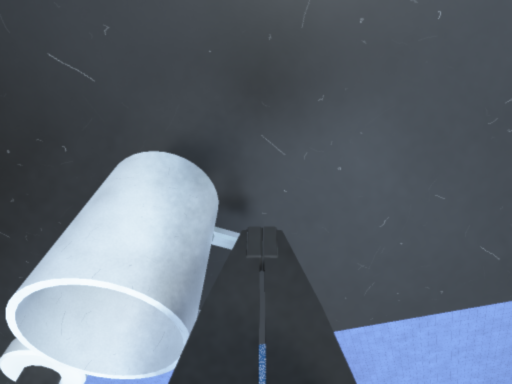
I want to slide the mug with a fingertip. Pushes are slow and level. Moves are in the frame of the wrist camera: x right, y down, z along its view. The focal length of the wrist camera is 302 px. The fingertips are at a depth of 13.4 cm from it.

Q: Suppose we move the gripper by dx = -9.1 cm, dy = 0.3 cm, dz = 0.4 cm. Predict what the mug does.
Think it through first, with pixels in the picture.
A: The push goes from (262, 233) to (62, 239).
In the picture, it goes mostly left.
The center of mass is at (154, 246). Projected to the push's height, it's at (136, 291).
The push's line passes above the center of mass.
Pushing left, above the center of mass, turns it counterclockwise.
Answer: It slides, and turns counterclockwise by about 25° (seen from above).

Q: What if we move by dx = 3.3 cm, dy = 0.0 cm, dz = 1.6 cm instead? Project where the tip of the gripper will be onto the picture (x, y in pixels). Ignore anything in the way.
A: (328, 229)

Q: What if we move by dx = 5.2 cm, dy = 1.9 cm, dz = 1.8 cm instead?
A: (364, 267)

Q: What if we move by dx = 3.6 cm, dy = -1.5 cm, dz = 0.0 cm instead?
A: (344, 200)

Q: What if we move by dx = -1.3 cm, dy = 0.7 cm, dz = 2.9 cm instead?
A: (237, 239)

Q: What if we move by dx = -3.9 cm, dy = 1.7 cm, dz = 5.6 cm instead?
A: (198, 248)

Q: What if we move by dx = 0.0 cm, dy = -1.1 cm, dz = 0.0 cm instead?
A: (262, 209)

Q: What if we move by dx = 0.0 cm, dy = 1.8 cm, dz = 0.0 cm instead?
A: (262, 273)
